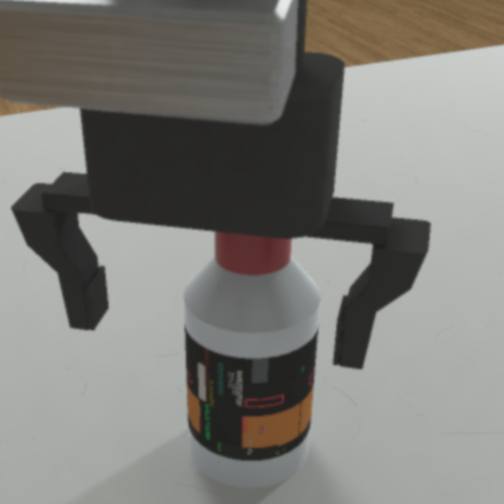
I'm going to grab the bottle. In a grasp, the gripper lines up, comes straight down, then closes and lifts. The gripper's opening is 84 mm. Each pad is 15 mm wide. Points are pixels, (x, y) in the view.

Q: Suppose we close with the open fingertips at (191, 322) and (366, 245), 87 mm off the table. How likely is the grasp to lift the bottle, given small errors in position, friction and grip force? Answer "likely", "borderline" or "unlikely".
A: borderline
